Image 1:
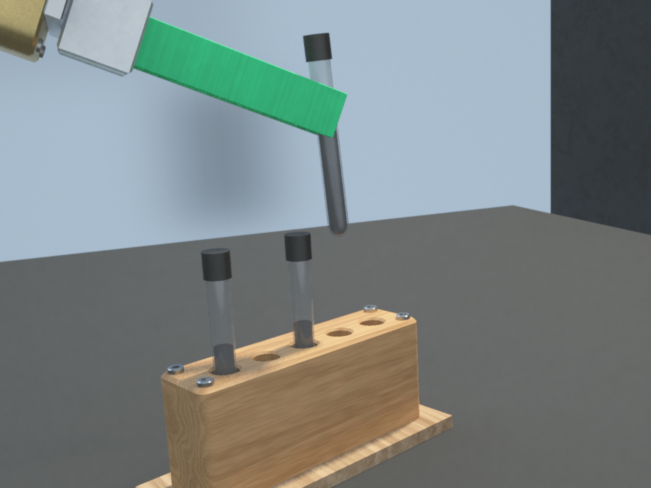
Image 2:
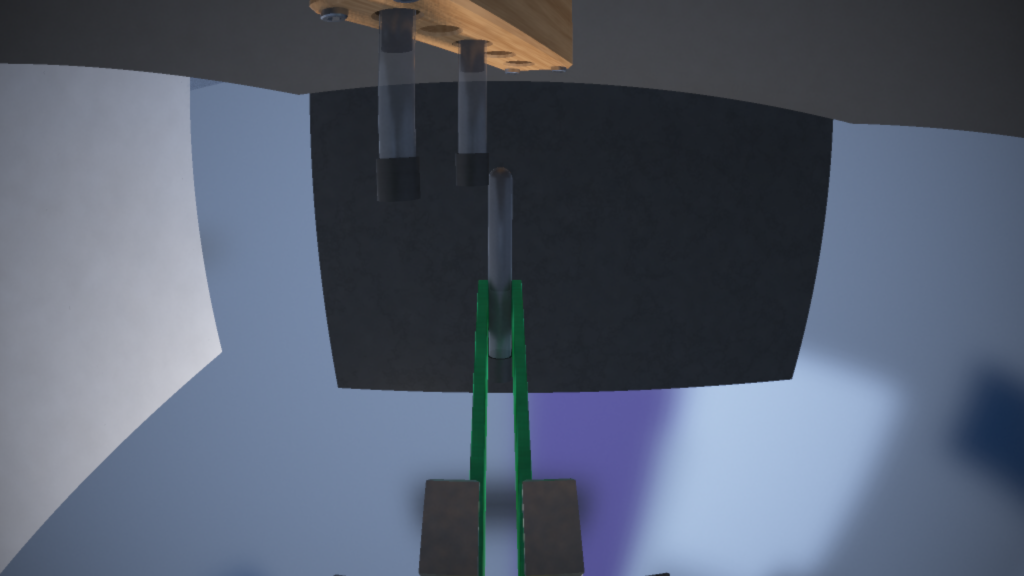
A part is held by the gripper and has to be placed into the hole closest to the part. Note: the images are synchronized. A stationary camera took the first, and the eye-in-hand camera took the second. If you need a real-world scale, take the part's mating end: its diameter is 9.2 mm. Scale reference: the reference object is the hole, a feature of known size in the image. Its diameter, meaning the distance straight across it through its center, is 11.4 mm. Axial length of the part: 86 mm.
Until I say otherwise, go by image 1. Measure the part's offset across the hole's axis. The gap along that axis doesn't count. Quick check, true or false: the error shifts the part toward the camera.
False
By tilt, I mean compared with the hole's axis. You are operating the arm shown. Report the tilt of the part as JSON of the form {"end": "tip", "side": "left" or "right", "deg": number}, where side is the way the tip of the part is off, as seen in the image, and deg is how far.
{"end": "tip", "side": "right", "deg": 4}
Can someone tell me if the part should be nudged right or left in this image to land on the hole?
It should be nudged left.
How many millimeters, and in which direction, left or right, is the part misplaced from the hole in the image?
2.5 mm, right
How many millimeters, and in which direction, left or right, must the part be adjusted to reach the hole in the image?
2.5 mm, left
